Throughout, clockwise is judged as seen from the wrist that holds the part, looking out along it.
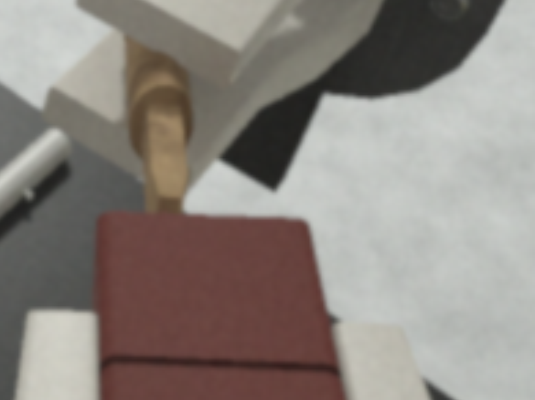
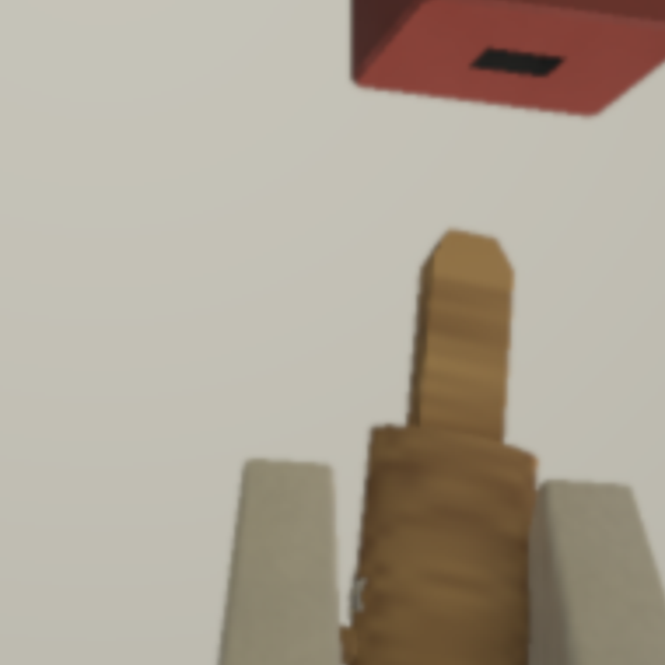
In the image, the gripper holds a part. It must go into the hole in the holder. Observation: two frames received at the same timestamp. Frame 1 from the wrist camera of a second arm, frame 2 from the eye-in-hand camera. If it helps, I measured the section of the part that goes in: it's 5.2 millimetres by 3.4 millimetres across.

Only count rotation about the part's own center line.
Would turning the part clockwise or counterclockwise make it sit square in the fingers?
Counterclockwise
